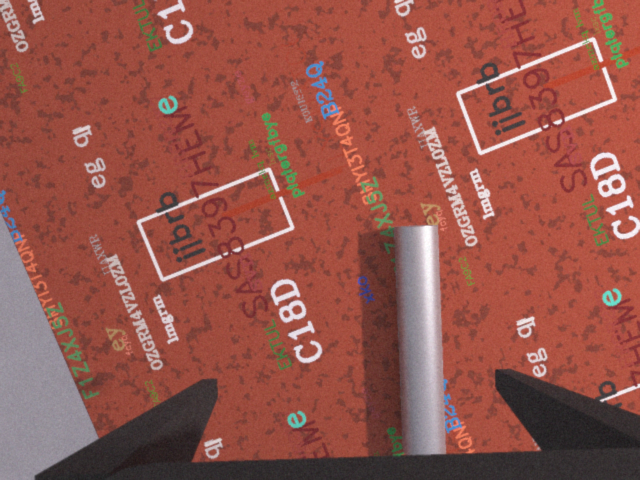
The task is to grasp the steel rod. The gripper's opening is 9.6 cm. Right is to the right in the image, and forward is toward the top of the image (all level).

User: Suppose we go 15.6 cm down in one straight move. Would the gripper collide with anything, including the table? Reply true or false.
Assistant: true
